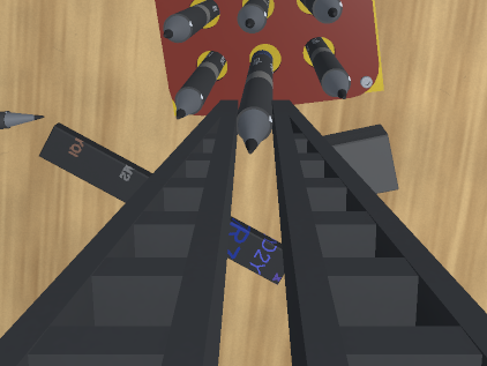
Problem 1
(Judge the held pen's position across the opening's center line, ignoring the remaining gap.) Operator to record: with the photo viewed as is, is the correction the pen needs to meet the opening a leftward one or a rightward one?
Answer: Rightward
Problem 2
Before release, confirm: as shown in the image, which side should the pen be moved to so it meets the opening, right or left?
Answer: Right
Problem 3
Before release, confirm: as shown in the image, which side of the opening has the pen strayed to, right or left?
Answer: Left
